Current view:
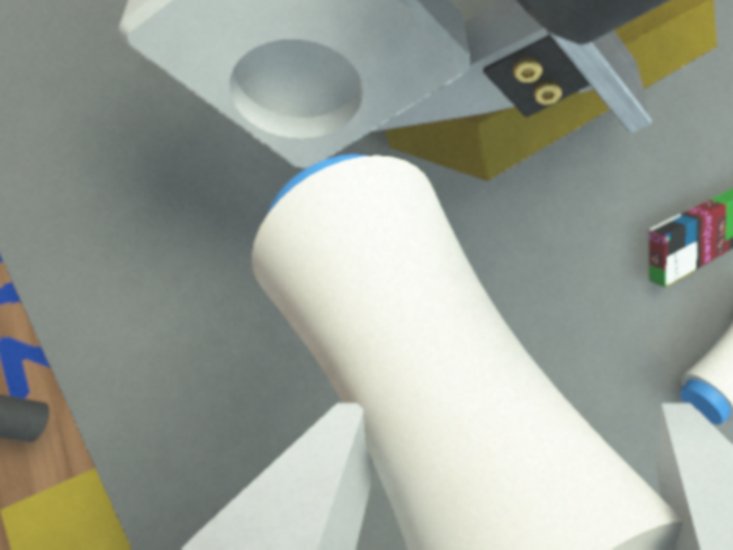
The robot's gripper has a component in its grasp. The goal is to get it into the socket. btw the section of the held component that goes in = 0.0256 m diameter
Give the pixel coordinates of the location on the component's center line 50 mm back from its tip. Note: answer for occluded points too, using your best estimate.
(473, 440)
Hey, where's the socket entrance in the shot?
(297, 91)
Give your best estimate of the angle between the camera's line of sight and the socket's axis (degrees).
41 deg
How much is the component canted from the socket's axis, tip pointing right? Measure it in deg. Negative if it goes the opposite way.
-23
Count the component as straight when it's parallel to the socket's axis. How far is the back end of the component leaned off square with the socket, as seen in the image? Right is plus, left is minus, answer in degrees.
23°
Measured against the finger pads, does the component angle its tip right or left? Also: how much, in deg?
Left, 32 deg
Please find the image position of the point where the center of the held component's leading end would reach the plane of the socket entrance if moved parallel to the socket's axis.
(337, 88)
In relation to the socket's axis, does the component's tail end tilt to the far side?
No
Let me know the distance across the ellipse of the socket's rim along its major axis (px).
134 px
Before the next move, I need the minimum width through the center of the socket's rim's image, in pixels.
98 px
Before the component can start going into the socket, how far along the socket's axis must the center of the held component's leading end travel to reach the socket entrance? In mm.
33.2 mm
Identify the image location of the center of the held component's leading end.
(333, 211)
